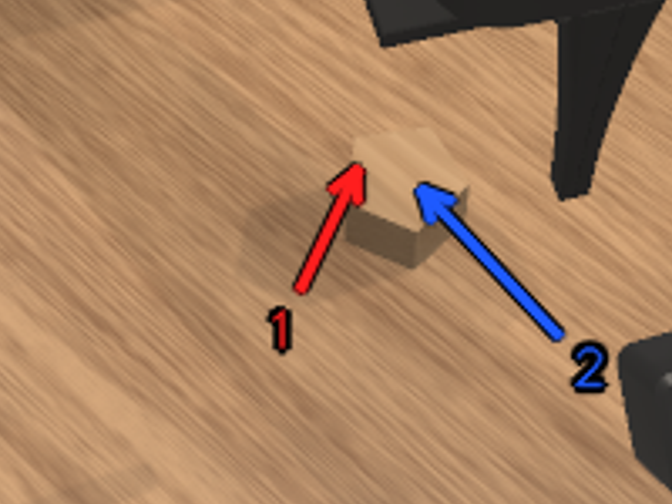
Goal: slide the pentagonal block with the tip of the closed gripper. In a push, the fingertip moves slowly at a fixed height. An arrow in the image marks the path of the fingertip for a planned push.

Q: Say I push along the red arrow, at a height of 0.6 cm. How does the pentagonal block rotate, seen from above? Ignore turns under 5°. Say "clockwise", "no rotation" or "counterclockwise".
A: clockwise
